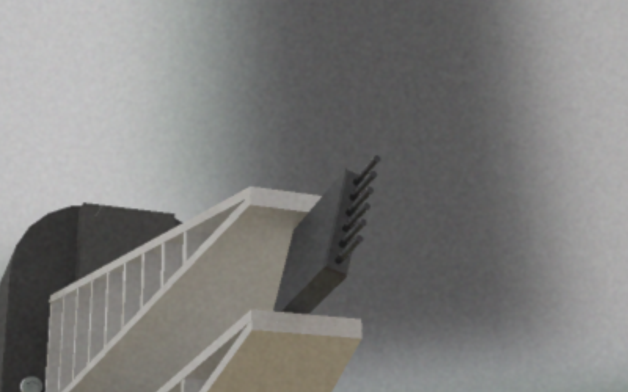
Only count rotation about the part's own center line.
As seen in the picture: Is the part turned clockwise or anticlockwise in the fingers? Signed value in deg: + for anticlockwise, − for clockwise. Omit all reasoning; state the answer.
-15
